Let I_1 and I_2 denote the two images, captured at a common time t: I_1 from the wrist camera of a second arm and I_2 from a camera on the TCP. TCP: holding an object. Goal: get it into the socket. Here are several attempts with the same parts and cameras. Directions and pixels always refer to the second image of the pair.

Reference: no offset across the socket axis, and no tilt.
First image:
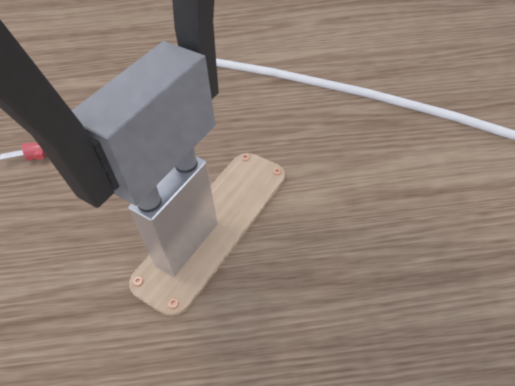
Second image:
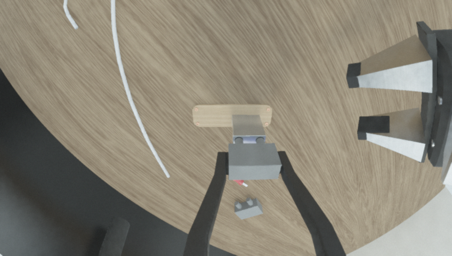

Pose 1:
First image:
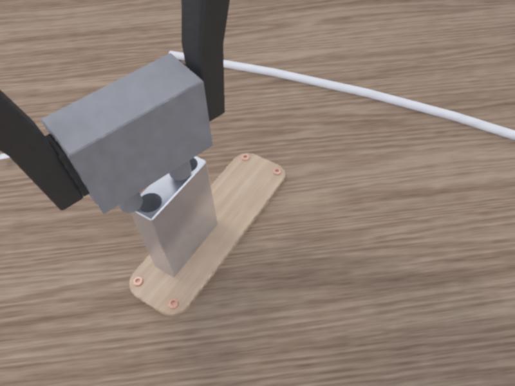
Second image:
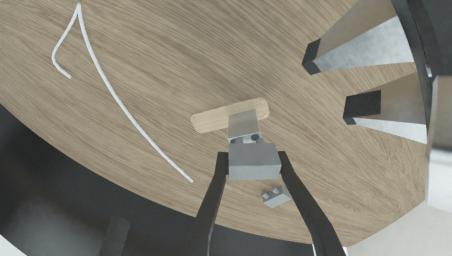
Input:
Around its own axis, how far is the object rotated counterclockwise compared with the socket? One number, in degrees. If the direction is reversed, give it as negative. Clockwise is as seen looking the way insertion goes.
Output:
-17.5
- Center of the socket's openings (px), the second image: [244, 140]

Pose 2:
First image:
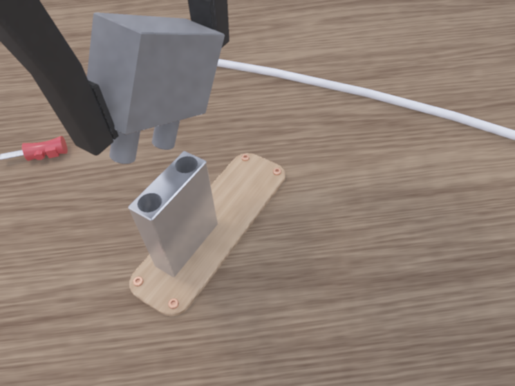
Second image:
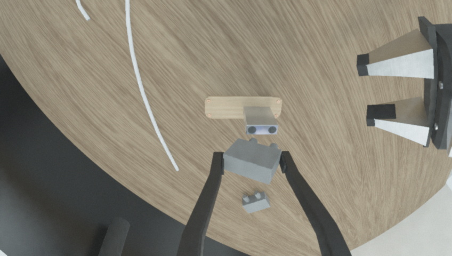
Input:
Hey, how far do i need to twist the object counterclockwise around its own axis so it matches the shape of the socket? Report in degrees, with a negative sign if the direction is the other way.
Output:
-1.3
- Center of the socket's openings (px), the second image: [262, 130]

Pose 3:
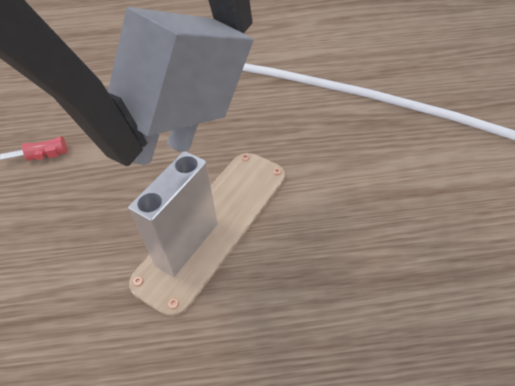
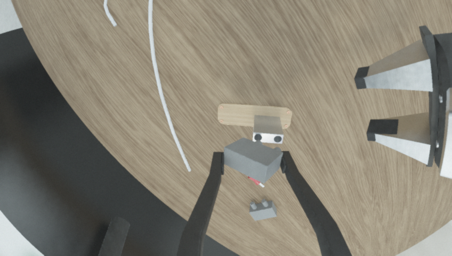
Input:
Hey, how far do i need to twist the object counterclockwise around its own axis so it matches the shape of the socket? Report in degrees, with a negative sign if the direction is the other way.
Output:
0.3
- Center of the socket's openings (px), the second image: [267, 138]
